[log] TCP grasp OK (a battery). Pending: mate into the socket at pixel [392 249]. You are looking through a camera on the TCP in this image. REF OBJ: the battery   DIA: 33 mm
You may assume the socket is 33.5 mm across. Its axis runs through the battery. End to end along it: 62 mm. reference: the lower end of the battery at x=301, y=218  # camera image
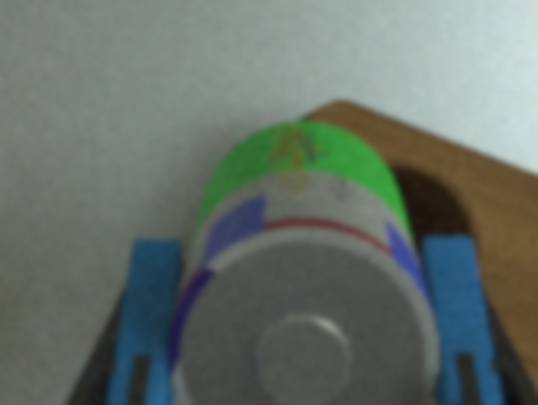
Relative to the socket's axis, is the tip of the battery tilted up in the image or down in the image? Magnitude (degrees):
15.6 degrees up
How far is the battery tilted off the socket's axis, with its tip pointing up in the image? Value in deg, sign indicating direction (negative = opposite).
15.6
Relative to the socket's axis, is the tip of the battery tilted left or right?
Right
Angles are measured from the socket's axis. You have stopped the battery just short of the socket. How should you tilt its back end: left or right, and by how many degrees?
Right, 6.4°
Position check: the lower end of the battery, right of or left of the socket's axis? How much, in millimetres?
23.4 mm left
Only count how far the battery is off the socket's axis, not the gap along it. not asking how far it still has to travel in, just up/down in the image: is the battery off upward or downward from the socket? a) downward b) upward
b
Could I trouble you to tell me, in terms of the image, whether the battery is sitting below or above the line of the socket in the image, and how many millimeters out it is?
Above, 6.6 mm
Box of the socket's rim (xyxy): [309, 165, 474, 333]
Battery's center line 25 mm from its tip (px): x=301, y=265
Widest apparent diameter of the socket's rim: 168 px
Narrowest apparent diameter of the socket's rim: 165 px
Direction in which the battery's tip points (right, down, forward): [0.03, -0.21, 0.98]
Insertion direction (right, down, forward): [-0.09, 0.06, 0.99]
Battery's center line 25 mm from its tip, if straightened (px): x=321, y=219
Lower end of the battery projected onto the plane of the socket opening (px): x=275, y=216
